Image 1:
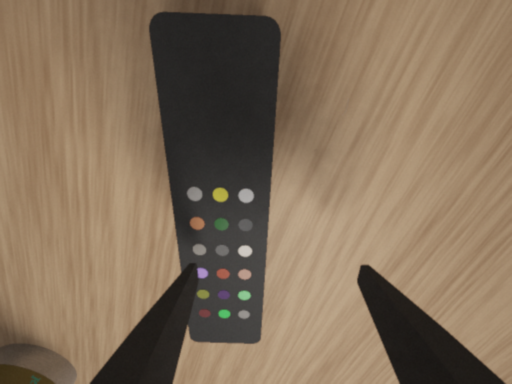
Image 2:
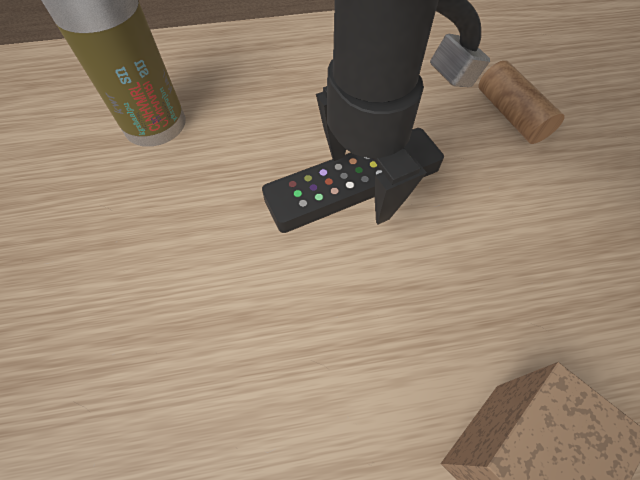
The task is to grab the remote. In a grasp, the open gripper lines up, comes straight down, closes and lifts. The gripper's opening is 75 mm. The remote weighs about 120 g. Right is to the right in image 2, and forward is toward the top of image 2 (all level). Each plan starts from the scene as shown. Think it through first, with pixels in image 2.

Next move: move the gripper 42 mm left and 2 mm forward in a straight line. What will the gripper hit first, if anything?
Path of the gripper's tip: (359, 188) to (312, 186)
Height above the table: 33 mm to 33 mm
Nothing is in the way.
Answer: Nothing

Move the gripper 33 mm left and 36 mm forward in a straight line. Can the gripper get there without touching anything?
Path of the gripper's tip: (359, 188) to (322, 157)
Height above the table: 33 mm to 33 mm
Nothing is in the way.
Answer: Yes.

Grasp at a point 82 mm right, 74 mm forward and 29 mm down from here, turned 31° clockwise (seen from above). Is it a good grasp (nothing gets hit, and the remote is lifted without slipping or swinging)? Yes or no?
Open fingertips: (434, 175) and (429, 121)
Their height above the table: 5 mm
Way in: clear.
The fingers overlap it by 14 mm from their tips.
They only catch its edge, so the first finger pushes it aside.
Answer: No

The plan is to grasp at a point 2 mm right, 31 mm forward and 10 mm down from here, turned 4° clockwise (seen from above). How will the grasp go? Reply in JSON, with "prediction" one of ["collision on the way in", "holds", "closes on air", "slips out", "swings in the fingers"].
Open fingertips: (342, 141) and (376, 198)
Their height above the table: 23 mm
Way in: clear.
Between the pads: nothing. They close 4 mm short of it.
Answer: {"prediction": "closes on air"}

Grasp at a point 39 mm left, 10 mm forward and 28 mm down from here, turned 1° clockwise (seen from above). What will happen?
Open fingertips: (299, 170) and (333, 228)
Their height above the table: 5 mm
Way in: clear.
The fingers overlap it by 14 mm from their tips.
Width at the pads: 46 mm
Once gripped, the pads press on it head-on.
Weight: about 120 g
Center of mass: (354, 177), 43 mm horizontally from the middle of where it's gripped
The pads can hold that.
Answer: It's held firmly, and lifts cleanly.
